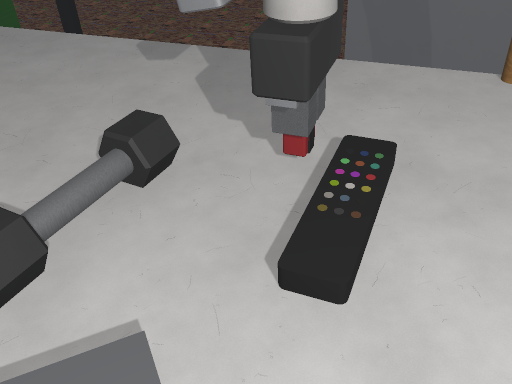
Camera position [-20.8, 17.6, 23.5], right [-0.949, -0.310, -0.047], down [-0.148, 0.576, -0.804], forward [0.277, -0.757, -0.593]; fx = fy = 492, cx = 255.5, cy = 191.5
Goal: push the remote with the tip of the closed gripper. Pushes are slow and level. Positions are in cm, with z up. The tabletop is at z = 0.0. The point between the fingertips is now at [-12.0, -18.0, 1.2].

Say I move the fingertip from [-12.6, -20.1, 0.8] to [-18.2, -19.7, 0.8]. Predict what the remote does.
It slides, and turns clockwise by about 20° (seen from above).
